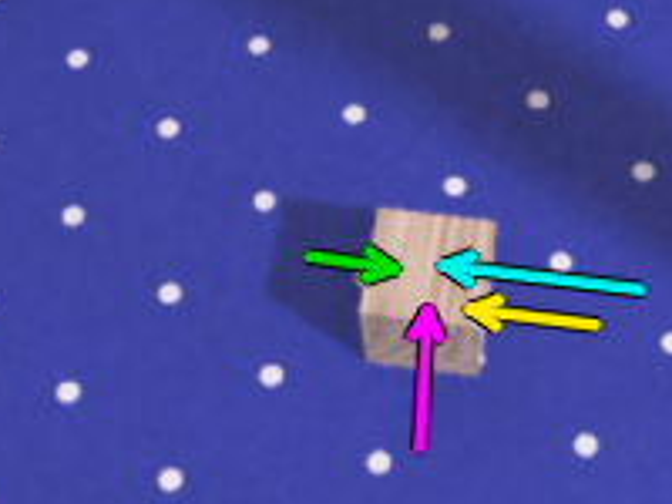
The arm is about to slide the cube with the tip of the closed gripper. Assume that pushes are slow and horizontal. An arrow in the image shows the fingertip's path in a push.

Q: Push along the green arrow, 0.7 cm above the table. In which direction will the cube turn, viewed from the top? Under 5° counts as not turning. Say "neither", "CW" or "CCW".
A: CW

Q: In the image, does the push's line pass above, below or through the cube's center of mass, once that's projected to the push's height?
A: Above it

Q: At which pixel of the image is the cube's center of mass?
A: [429, 293]

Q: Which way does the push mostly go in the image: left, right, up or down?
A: right
